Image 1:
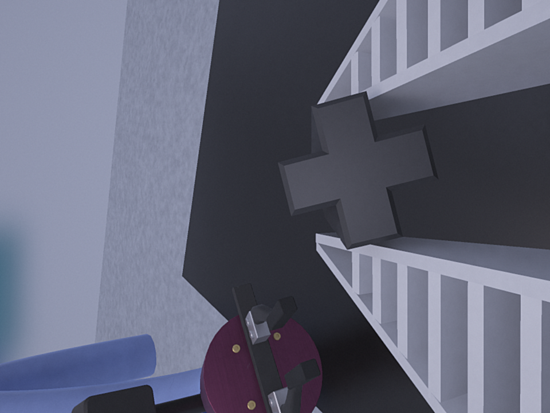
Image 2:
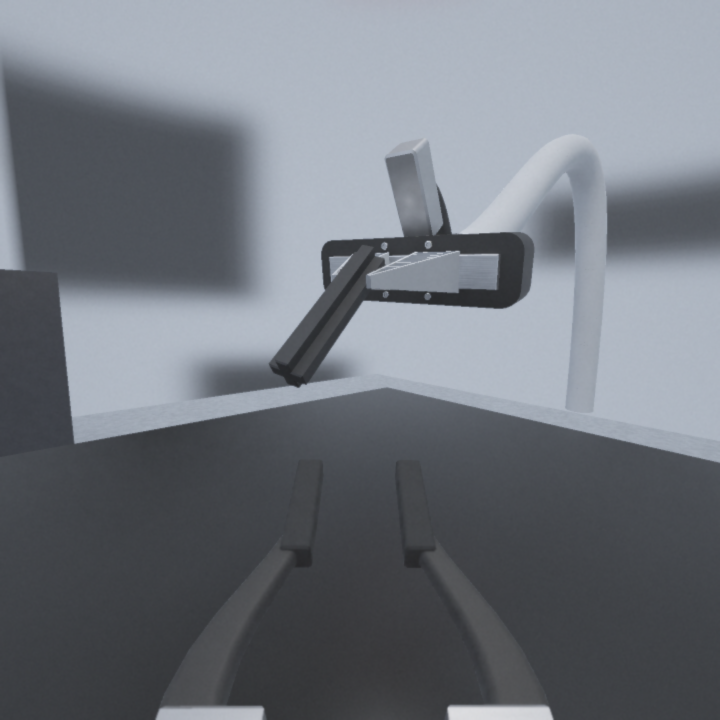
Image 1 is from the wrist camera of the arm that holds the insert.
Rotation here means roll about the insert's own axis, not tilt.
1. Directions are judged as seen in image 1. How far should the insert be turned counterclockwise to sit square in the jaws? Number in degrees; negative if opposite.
-13
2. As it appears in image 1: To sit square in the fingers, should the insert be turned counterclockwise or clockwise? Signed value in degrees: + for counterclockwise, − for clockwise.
-13
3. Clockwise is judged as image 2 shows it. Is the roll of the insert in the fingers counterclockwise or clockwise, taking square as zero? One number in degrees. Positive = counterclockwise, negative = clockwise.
-13
